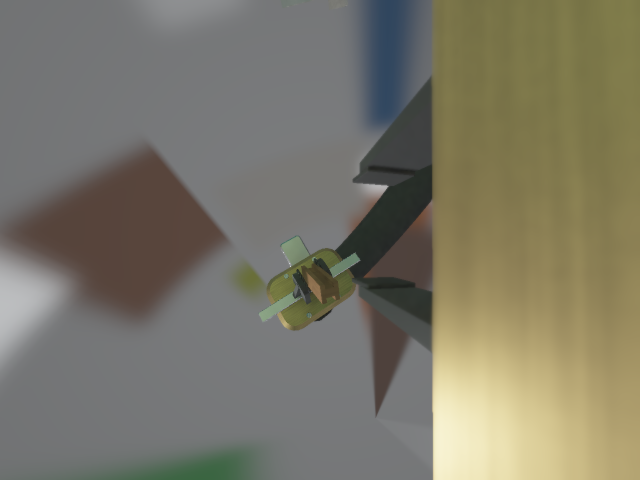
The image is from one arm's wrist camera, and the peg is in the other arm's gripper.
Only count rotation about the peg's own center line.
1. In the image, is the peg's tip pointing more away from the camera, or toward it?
toward

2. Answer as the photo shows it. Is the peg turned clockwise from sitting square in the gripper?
yes
